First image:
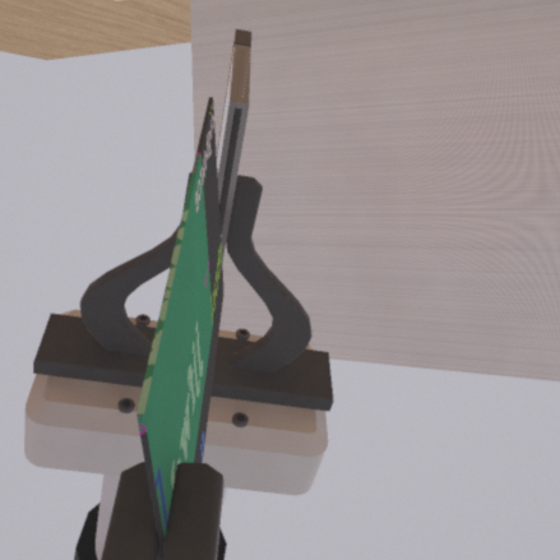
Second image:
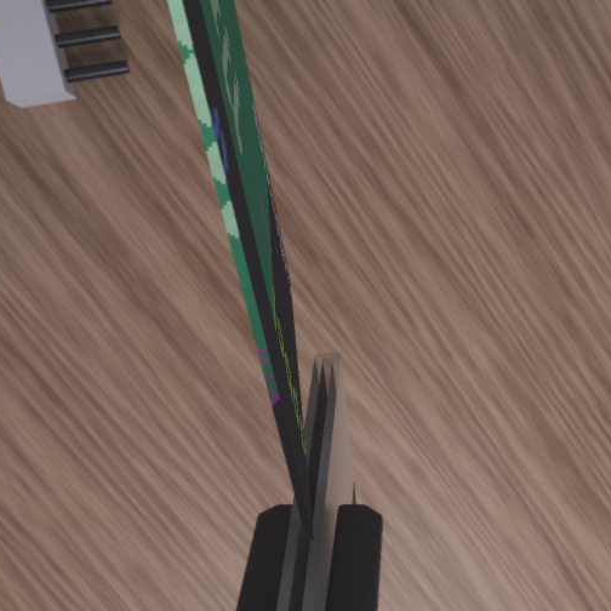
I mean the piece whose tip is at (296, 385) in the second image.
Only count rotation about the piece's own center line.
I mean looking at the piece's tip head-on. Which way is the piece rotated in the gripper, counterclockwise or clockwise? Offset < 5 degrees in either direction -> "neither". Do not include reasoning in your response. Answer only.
neither
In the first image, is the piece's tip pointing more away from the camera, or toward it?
away
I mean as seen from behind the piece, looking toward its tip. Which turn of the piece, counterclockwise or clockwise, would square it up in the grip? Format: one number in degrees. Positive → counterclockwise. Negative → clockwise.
0
